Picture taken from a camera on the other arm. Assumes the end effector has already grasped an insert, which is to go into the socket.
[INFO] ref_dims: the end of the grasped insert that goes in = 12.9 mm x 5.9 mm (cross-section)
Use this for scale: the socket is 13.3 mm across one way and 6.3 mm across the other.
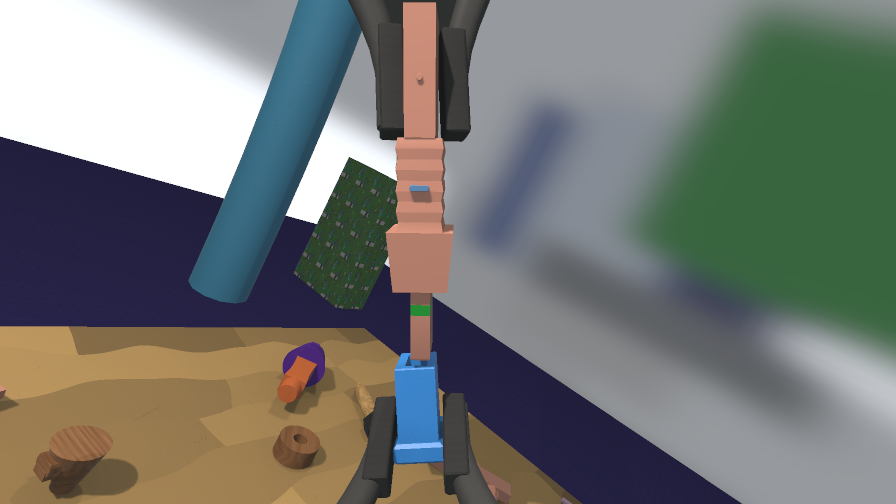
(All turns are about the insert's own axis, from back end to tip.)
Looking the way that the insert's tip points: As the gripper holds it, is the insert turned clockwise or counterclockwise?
Clockwise
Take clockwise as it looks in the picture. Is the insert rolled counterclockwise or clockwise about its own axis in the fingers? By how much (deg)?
Clockwise, 13°
